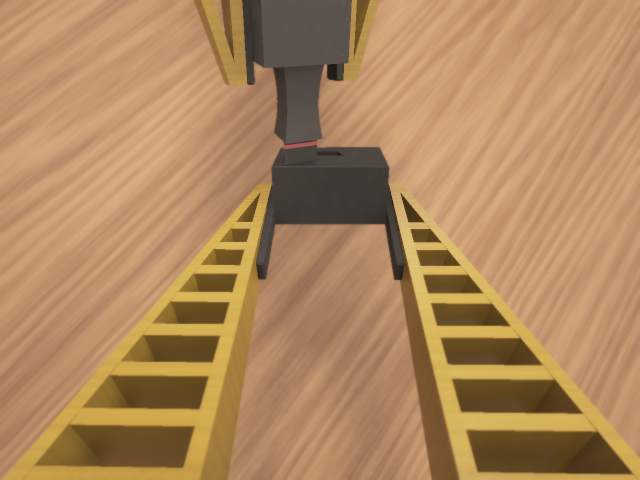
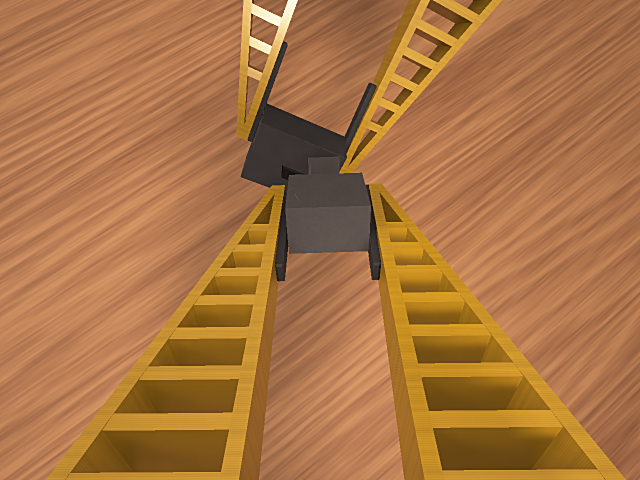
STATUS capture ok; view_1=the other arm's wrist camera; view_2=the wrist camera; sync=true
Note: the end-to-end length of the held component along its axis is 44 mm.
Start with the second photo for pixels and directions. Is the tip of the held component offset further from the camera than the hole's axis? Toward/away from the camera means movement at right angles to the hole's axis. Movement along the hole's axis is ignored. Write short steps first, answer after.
The second photo: leading end at (323, 162), hole at (293, 176)
The first photo: leading end at (298, 160), hole at (325, 153)
Let g be the gap along the axis, d the offset away from the second photo's camera, and s the offset to the right in the second photo
s ≈ 9.9 mm
In the second photo it looks -5.6 mm out along the axis: 0.52 g + 0.85 d - 0.06 s = -5.6
In the first photo it looks -1.7 mm out along the axis: 0.97 g + 0.22 d - 0.08 s = -1.7
Solving: g = 0.5 mm, d = -6.2 mm
Answer: No

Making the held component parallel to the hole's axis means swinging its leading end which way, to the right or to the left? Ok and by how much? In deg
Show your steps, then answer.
Leading end at (323, 162)
30 mm back along its center line: (326, 204)
If it were straight, that would be at (323, 216)
The difference has a component of 1.8 px to the right
At about 3.69 px/mm, that's 1.8 / 3.69 = 0.5 mm
Its rear end leans asin(0.5 / 30) = 1° that way, so its leading end points to the left
Answer: Right, 1°

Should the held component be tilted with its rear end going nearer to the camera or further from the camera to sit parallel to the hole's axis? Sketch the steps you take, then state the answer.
Leading end at (323, 162)
30 mm back along its center line: (326, 204)
If it were straight, that would be at (323, 216)
The difference has a component of 12.0 px nearer to the camera
At about 3.0 px/mm, that's 12.0 / 3.0 = 4.0 mm
Its rear end leans asin(4.0 / 30) = 8° that way, so its leading end points further from the camera
Answer: Further

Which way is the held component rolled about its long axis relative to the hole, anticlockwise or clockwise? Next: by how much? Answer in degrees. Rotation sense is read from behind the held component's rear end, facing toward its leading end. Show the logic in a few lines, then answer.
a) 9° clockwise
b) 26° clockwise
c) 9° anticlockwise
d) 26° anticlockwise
Across its leading end, its midline runs from (310, 162) to (336, 162)
Matched to the hole, that would run from (311, 157) to (335, 167)
So it's rolled about 26° anticlockwise
Answer: d
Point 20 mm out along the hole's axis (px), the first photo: (325, 77)
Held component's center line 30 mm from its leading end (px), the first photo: (297, 33)
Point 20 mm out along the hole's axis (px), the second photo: (289, 210)
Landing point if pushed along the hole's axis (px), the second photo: (323, 161)
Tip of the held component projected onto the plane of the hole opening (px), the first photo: (298, 162)

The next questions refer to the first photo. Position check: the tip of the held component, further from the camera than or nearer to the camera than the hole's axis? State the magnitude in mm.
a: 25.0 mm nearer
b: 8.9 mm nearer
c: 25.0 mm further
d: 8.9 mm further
b

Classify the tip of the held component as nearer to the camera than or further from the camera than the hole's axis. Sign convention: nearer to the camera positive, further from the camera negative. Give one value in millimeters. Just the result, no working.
8.9
